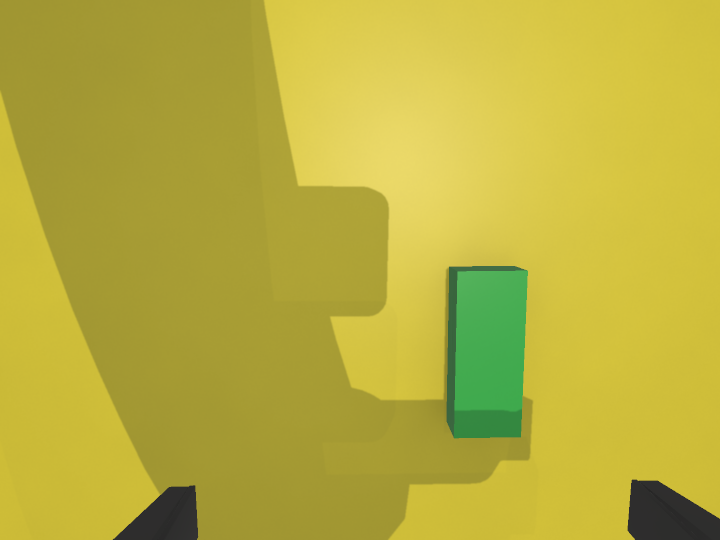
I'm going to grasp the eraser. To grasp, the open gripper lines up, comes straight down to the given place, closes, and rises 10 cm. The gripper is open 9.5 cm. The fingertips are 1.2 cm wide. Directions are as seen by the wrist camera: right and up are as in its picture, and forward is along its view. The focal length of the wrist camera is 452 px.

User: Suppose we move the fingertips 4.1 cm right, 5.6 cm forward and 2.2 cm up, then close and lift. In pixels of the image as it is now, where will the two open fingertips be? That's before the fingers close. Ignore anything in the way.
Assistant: (374, 359) and (650, 357)

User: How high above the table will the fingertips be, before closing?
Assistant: 0.7 cm

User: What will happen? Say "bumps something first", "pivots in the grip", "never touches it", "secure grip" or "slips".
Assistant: secure grip
